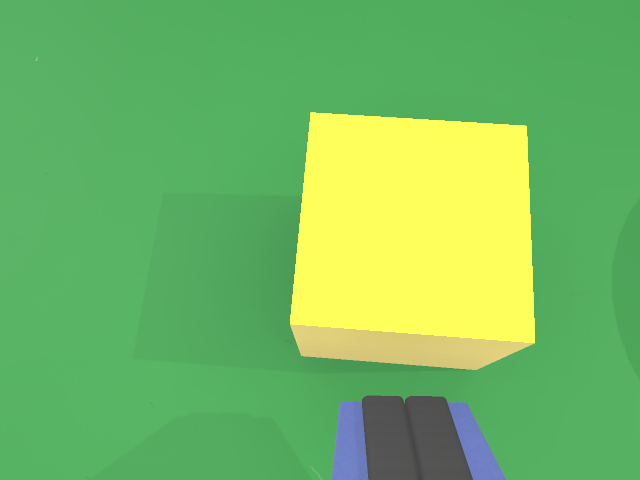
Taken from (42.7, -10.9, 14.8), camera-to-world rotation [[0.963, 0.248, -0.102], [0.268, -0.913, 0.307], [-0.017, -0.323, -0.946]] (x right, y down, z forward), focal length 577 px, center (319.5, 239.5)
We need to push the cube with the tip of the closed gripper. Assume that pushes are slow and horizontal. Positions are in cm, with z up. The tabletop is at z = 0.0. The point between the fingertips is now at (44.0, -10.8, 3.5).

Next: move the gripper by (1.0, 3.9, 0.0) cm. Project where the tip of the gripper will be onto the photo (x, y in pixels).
(492, 270)

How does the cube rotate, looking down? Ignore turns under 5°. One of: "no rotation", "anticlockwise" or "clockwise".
anticlockwise
